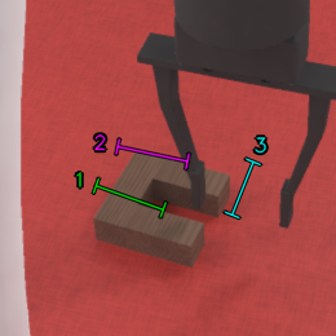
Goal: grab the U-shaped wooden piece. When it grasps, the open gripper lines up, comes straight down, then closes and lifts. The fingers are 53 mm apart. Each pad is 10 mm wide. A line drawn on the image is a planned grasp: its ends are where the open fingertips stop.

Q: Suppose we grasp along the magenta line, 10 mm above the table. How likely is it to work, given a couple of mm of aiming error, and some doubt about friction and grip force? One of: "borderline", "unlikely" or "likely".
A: unlikely
